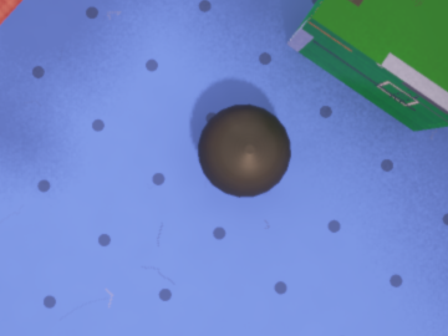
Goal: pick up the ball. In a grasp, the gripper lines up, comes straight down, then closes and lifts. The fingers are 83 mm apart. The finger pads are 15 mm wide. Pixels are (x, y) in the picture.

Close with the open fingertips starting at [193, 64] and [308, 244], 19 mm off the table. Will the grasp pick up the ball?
Yes
